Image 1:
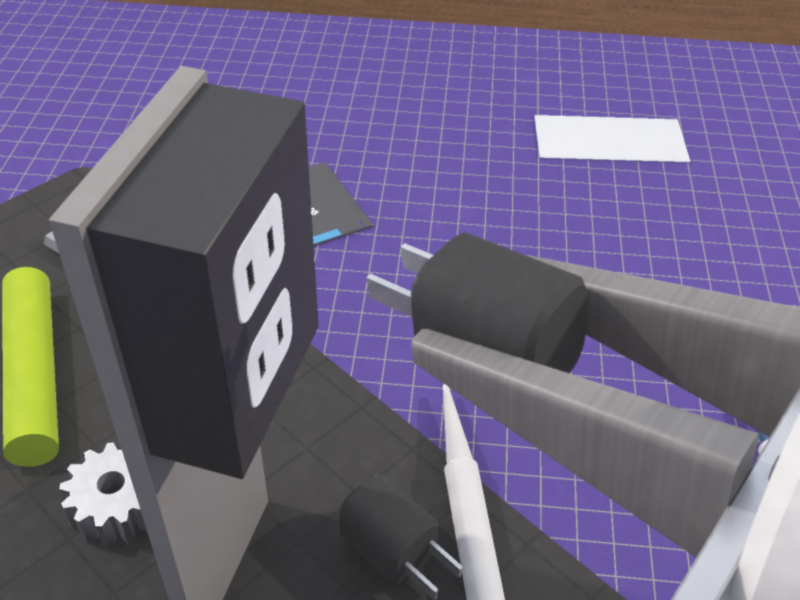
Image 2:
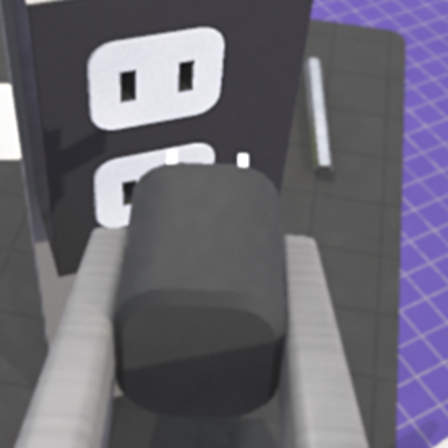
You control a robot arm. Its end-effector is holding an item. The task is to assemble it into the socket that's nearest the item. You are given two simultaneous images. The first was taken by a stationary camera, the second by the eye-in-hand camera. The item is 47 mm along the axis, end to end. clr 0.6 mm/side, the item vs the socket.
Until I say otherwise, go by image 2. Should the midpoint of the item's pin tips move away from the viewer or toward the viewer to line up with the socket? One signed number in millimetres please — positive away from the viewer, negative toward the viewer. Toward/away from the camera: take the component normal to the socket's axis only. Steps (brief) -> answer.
Image 2: tip at [207, 165], socket at [157, 81]
Image 1: tip at [385, 270], socket at [260, 258]
Let g be the gap along the axis, d the offset away from image 2's camera, and s the offset to the right in image 2
s ≈ 1.9 mm
In image 2 it looks 17.6 mm out along the axis: 0.67 g + 0.74 d - 0.01 s = 17.6
In image 1 it looks 28.6 mm out along the axis: 0.94 g + 0.31 d + 0.14 s = 28.6
Solving: g = 31.8 mm, d = -5.0 mm
Answer: 5.0
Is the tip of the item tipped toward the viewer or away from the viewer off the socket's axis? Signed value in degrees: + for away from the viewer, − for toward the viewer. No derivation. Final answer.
14
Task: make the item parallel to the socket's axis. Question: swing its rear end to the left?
No
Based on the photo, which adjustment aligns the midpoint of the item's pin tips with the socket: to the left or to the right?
Left
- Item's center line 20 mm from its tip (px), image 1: [456, 300]
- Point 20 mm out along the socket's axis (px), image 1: [338, 276]
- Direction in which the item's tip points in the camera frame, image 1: [-0.79, -0.35, 0.50]
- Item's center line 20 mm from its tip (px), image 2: [203, 238]
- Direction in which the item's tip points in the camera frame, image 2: [0.04, -0.64, 0.76]
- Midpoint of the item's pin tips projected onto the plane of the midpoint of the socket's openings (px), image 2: [157, 61]
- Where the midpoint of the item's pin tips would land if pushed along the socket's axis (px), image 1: [259, 242]
